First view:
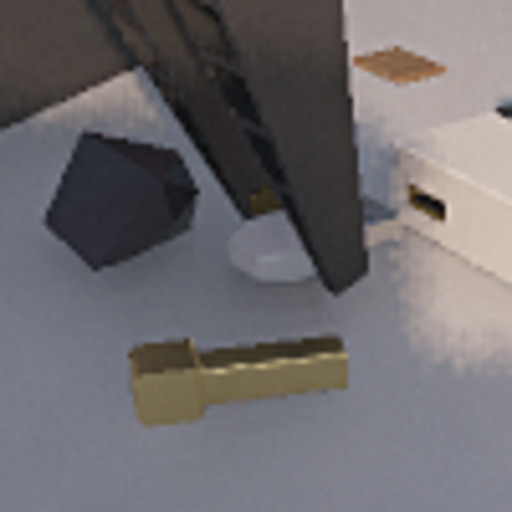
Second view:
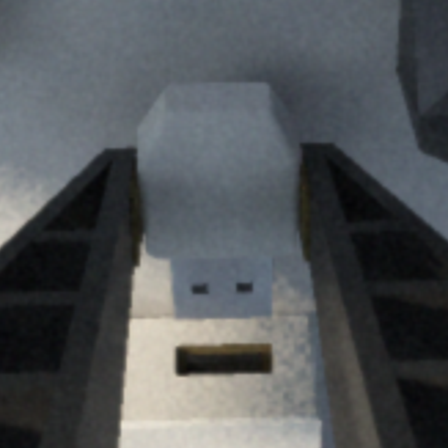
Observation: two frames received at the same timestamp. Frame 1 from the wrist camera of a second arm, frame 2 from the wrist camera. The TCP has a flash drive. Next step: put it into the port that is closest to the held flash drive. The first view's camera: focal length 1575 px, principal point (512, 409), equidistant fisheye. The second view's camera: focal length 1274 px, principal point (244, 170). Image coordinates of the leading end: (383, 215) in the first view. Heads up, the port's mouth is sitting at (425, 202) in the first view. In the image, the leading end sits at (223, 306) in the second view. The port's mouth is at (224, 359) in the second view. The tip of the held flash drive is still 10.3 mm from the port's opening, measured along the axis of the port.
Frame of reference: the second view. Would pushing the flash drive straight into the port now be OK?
Yes. It's lined up and straight, so guide it straight in.

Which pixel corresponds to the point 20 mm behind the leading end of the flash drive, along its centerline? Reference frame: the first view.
(299, 241)

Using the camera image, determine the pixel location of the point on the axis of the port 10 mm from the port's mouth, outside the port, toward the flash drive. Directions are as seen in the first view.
(385, 215)

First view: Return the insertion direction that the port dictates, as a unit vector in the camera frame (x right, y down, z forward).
[0.75, -0.32, 0.58]

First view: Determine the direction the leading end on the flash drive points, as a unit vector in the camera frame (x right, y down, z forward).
[0.75, -0.32, 0.58]

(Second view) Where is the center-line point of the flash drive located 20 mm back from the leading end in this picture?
(219, 186)

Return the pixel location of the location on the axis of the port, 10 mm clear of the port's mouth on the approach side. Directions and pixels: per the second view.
(222, 307)

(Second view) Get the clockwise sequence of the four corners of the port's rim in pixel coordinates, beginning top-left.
(175, 345), (272, 342), (274, 373), (174, 376)

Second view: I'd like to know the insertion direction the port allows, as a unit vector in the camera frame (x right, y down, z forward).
[0.01, 0.73, 0.68]

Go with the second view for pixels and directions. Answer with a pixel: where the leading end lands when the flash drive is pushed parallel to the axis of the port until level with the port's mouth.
(224, 360)

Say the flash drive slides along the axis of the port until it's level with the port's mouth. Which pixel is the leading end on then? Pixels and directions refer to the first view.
(425, 202)
